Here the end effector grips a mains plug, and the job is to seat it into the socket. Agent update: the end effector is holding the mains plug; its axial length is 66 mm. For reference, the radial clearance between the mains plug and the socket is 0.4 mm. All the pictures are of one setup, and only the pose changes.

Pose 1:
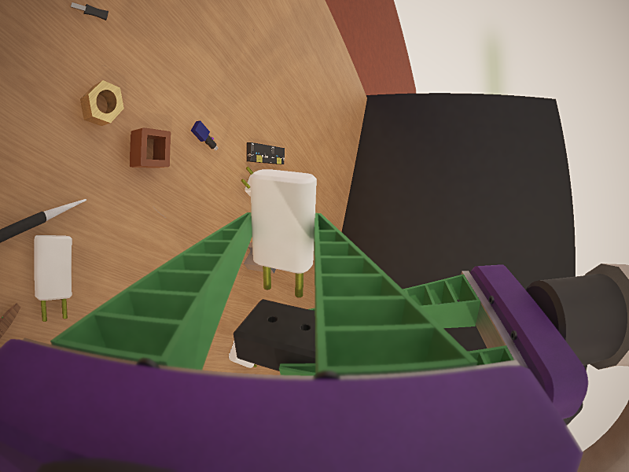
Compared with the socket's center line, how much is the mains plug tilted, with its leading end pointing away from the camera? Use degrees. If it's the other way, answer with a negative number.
0
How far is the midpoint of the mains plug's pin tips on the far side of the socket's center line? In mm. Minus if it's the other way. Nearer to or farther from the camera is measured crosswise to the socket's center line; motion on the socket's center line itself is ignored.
13.7
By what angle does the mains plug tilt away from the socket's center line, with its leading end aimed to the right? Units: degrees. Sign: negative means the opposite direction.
-1
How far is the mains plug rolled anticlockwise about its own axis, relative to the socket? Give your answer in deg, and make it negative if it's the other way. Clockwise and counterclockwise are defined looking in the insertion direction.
-1
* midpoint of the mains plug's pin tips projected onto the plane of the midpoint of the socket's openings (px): (283, 308)
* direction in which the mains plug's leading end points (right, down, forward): [-0.04, 0.91, 0.40]
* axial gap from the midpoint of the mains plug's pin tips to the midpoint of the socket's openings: 10.8 mm

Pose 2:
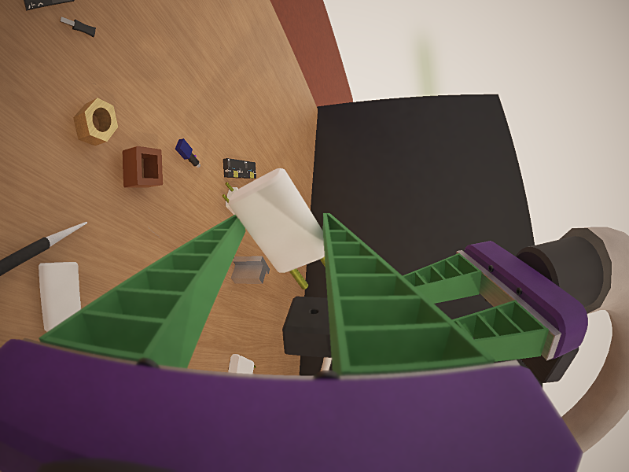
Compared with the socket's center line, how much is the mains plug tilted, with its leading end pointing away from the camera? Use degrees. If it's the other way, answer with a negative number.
10
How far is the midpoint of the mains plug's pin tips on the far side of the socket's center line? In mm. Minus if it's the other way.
0.8
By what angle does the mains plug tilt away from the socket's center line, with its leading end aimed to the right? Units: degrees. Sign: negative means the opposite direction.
28
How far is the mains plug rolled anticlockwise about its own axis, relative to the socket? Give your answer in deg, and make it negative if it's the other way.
0
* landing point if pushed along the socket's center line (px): (320, 311)
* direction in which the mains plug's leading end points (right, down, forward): [0.48, 0.75, 0.45]
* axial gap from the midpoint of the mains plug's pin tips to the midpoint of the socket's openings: 19.8 mm

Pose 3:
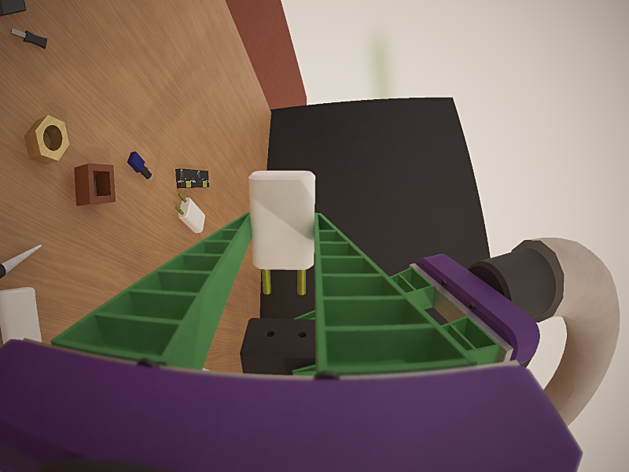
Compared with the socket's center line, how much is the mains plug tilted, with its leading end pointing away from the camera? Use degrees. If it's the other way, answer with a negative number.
0
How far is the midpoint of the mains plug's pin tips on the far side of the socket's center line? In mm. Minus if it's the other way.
0.0
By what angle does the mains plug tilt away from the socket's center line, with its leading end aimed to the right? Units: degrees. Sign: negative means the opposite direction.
0
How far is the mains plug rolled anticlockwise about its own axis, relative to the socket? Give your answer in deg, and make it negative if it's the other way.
0
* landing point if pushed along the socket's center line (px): (285, 333)
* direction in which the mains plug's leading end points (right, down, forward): [-0.02, 0.93, 0.37]
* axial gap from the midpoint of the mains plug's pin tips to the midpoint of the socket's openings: 28.4 mm

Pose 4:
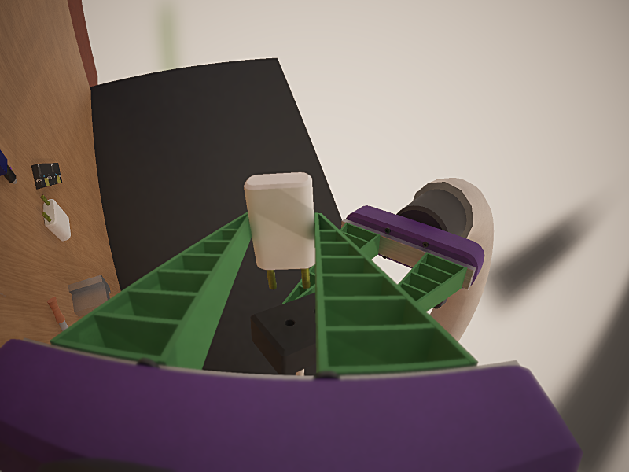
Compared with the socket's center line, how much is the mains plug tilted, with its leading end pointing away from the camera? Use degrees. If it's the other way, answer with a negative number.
6
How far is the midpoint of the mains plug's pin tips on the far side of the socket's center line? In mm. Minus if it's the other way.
13.3
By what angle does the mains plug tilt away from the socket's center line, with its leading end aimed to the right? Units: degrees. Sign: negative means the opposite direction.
7
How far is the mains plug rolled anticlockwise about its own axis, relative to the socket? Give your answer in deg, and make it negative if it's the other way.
-36
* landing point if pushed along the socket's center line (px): (289, 300)
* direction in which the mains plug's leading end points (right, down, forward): [0.05, 0.84, 0.53]
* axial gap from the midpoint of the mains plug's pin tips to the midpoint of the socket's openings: 9.7 mm

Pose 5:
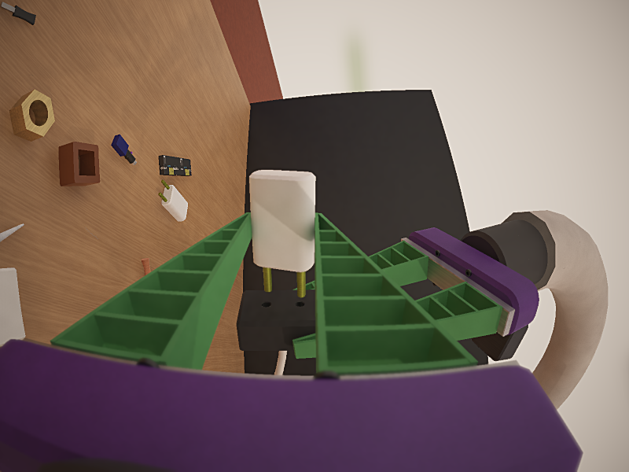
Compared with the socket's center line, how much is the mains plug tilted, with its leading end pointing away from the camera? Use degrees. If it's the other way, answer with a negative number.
0
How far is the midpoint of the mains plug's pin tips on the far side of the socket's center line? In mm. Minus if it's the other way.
-2.7
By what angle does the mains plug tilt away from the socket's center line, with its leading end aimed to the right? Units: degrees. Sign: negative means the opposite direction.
0
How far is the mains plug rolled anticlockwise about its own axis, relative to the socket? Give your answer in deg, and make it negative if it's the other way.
-19
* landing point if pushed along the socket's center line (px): (284, 306)
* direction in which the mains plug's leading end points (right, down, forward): [-0.02, 0.93, 0.37]
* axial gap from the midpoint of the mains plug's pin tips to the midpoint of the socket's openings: 8.8 mm

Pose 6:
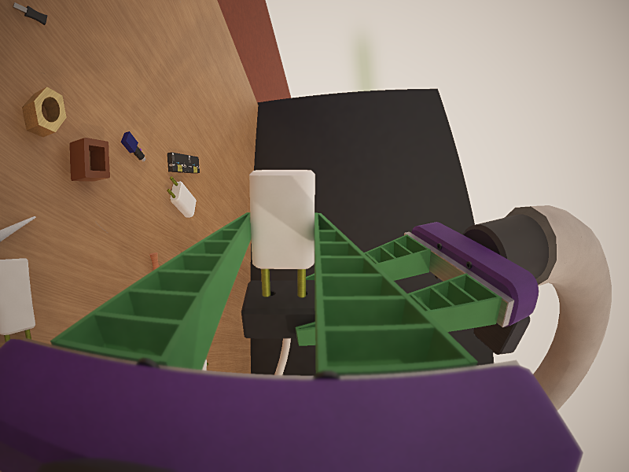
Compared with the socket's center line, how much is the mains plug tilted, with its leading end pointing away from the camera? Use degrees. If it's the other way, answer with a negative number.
-6
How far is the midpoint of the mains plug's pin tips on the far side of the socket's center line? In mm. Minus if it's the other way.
-14.6
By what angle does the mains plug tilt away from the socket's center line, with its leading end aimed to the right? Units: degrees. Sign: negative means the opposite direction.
0
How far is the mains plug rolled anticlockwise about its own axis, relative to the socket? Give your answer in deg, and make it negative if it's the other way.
-3
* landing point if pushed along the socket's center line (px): (284, 307)
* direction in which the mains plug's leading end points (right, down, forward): [-0.01, 0.96, 0.27]
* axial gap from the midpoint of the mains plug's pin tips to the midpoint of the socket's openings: 7.2 mm

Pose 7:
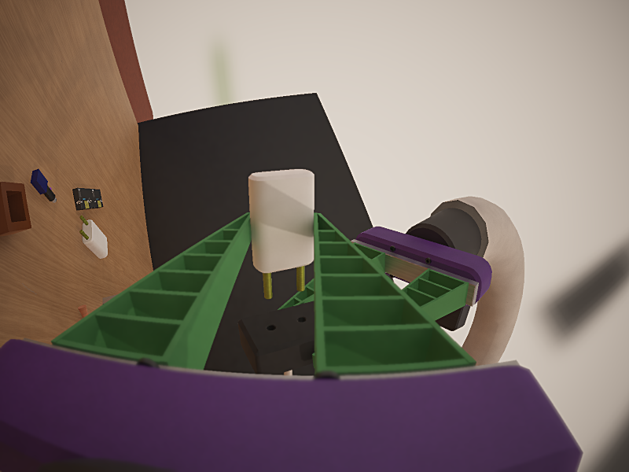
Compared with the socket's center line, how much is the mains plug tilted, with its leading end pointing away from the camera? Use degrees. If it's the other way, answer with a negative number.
0
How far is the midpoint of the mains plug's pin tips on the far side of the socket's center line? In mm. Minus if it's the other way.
-0.1
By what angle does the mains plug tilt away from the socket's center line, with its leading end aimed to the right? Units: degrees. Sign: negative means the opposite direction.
0
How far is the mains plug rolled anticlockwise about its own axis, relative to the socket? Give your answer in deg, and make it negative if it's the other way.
0
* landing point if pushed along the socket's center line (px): (286, 323)
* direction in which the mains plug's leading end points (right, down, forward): [-0.01, 0.94, 0.35]
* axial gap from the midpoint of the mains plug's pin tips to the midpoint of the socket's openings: 19.8 mm

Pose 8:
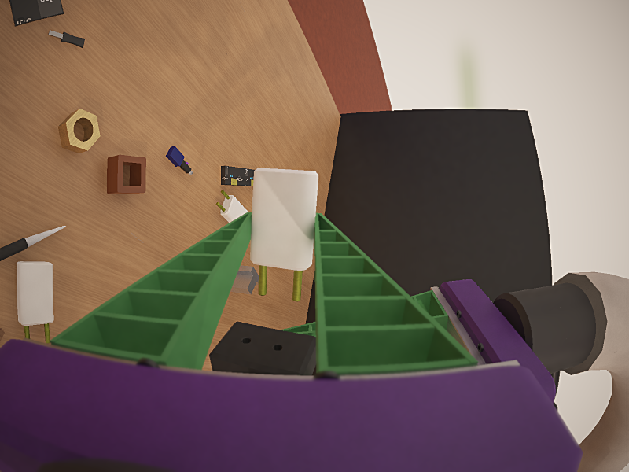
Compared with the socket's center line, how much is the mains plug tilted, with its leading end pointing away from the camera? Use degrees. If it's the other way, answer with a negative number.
-10
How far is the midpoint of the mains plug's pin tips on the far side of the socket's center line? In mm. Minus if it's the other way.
3.4
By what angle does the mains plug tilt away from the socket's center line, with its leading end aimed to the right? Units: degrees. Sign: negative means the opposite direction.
-5
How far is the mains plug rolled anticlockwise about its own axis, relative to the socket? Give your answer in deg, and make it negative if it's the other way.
1
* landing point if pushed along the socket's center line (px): (280, 339)
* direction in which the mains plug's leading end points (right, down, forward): [-0.07, 0.98, 0.17]
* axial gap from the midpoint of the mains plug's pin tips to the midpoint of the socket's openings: 27.8 mm
